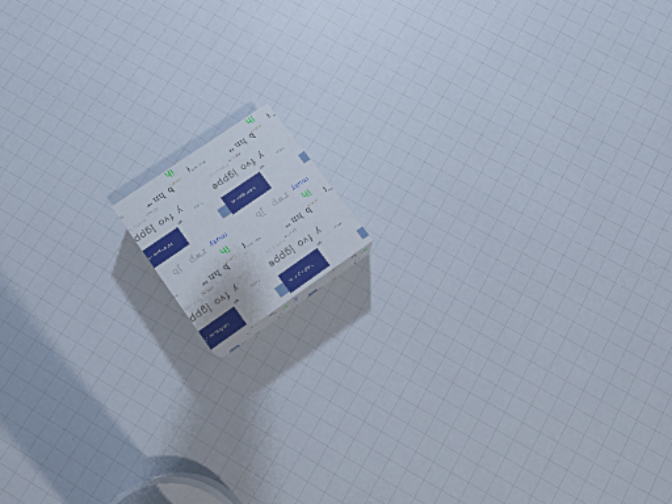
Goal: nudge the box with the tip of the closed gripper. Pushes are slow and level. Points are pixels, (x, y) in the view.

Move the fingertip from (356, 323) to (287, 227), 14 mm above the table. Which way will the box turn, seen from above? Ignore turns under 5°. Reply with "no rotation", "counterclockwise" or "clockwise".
counterclockwise
